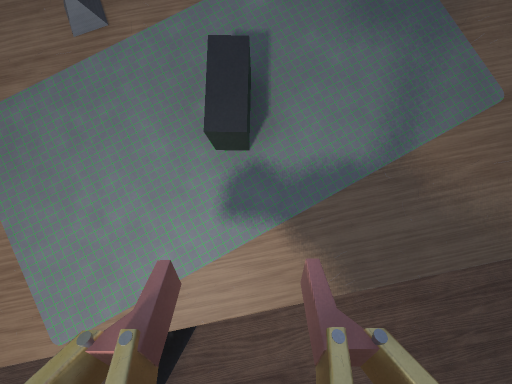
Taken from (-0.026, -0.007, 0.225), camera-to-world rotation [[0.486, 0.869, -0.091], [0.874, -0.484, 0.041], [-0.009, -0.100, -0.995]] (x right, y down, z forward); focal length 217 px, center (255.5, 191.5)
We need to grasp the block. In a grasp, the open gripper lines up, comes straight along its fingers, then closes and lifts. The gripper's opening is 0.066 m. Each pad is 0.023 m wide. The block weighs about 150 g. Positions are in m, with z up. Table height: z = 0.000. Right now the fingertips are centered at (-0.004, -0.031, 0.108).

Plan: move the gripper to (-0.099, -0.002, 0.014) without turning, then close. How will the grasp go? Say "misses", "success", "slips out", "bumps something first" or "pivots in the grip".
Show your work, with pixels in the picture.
Open fingertips: (194, 147) and (260, 146)
Their height above the table: 0.014 m
Way in: clear.
The fingers overlap it by 0.011 m from their tips.
Width at the pads: 0.035 m
Once gripped, the pads press on it head-on.
Weight: about 150 g
Center of mass: (230, 98)
The pads can hold that.
Answer: success
